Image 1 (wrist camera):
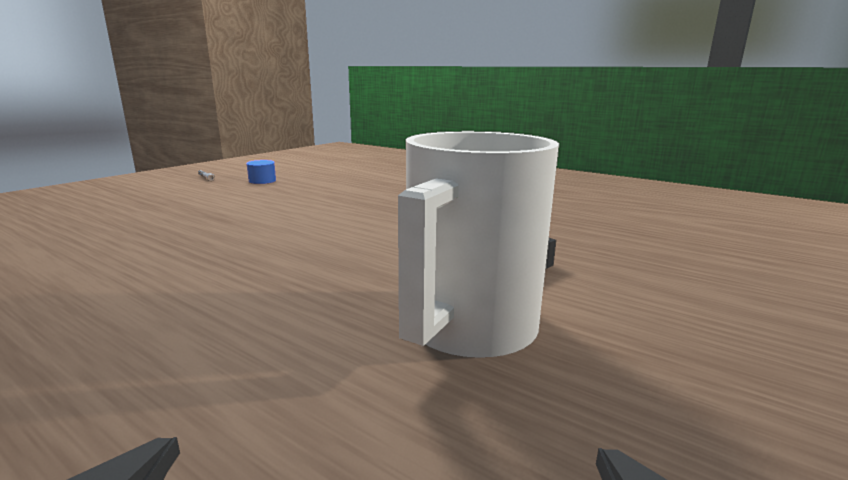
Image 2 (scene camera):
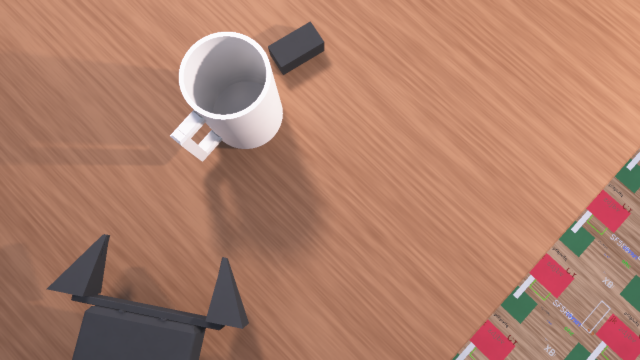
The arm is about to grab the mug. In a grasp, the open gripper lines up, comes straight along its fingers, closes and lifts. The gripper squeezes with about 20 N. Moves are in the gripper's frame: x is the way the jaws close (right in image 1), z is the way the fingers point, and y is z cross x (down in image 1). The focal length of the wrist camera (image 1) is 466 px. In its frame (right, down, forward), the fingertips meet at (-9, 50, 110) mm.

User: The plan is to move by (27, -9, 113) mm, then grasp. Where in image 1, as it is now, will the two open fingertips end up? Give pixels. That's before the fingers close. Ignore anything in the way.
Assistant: (361, 244) and (578, 248)

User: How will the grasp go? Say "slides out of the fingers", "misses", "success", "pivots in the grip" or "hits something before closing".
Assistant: success
